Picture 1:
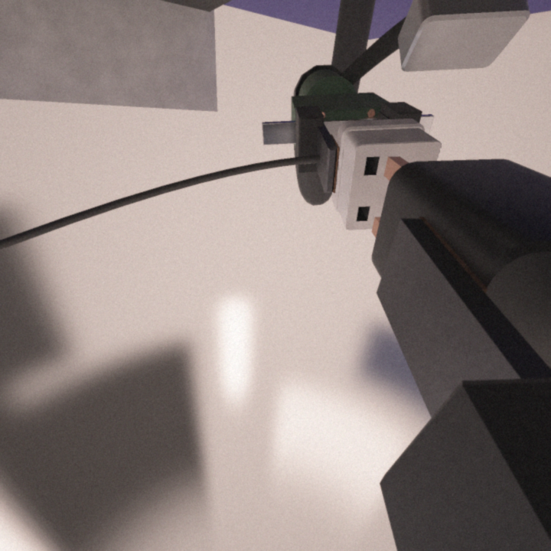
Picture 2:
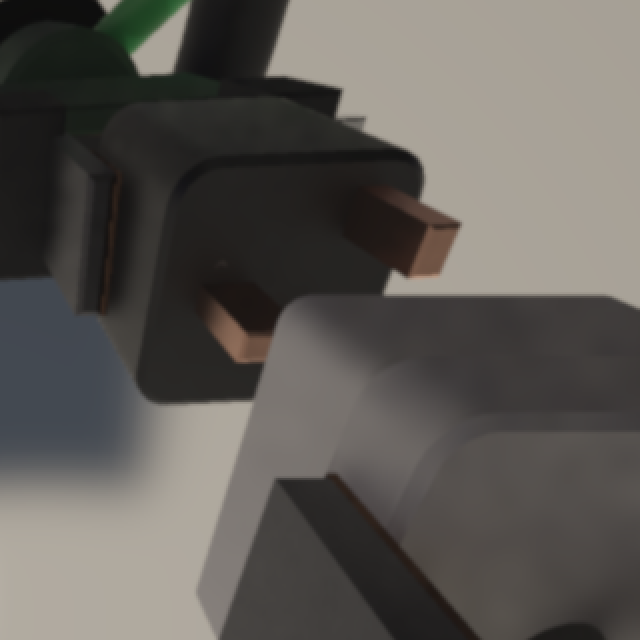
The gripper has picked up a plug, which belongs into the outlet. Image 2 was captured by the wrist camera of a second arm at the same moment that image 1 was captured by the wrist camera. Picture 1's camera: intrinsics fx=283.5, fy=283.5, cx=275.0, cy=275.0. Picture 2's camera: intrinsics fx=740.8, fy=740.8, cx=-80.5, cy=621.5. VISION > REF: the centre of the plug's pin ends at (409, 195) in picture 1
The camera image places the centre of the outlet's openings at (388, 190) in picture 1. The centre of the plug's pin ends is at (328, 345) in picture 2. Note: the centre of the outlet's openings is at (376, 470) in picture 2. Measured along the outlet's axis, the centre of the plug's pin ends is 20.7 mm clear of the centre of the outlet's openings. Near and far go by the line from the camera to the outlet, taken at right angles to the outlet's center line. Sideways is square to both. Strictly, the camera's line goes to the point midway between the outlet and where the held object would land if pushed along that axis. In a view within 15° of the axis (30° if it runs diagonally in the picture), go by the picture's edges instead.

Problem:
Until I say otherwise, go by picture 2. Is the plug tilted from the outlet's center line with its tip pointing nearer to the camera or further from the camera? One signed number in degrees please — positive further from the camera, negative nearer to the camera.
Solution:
3.9

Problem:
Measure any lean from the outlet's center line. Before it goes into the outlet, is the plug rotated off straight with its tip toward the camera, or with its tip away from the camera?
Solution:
It's rotated with its tip away from the camera.

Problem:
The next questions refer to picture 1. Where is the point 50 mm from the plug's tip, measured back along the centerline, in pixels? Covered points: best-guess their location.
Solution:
(503, 281)

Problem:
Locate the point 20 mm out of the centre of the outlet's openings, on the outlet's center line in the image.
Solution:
(404, 212)

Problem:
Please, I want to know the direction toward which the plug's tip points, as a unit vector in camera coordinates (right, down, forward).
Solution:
[-0.05, -0.61, 0.79]

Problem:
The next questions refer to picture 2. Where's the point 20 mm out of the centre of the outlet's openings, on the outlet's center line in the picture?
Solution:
(308, 399)

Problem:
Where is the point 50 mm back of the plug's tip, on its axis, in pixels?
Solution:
(204, 232)

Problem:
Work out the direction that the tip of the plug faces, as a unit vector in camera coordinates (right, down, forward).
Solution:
[0.05, 0.68, -0.73]

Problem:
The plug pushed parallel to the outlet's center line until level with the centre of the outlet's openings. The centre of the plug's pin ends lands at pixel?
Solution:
(406, 412)

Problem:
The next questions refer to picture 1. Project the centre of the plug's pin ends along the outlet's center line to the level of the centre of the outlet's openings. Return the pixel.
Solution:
(391, 174)

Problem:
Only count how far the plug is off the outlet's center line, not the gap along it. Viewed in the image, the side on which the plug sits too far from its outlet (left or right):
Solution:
Right

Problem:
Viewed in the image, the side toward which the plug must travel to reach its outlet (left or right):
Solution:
Left
